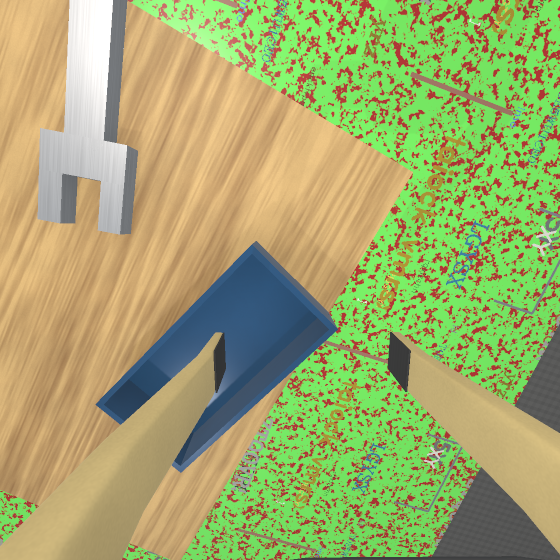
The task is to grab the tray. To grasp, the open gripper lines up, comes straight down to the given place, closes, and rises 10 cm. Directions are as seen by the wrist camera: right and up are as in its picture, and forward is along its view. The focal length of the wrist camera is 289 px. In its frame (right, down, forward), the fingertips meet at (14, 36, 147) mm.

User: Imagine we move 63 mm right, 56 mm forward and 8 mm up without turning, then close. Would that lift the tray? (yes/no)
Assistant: no

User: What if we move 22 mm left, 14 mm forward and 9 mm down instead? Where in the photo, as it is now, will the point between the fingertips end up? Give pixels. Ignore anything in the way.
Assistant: (265, 360)

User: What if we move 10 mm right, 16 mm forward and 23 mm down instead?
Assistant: (322, 384)

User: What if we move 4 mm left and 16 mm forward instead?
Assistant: (296, 343)

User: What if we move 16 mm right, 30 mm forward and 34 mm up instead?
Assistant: (329, 283)

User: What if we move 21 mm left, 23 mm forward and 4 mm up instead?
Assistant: (267, 334)

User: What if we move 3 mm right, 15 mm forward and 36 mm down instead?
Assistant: (309, 409)

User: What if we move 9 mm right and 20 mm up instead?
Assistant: (324, 310)
